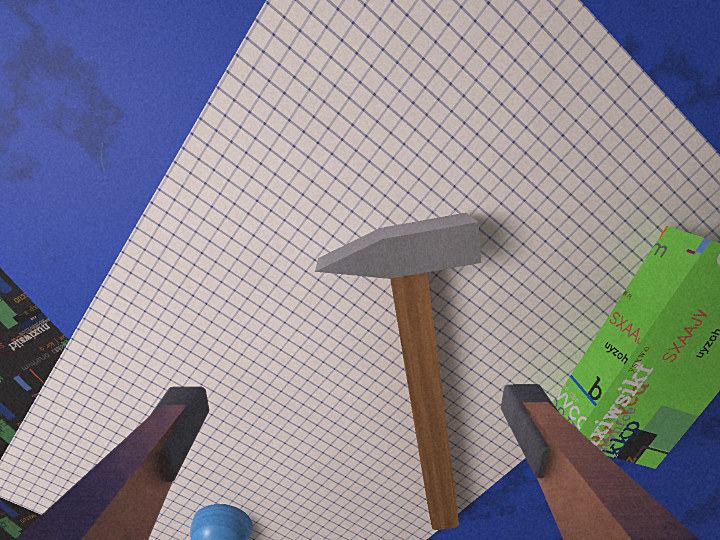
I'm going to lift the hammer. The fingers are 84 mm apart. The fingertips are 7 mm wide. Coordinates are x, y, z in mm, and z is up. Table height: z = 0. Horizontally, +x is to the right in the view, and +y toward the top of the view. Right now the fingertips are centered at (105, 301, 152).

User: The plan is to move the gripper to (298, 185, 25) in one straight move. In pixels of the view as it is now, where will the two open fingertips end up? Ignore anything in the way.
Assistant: (567, 408) and (683, 407)

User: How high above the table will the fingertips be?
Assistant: 25 mm

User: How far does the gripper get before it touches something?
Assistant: About 242 mm
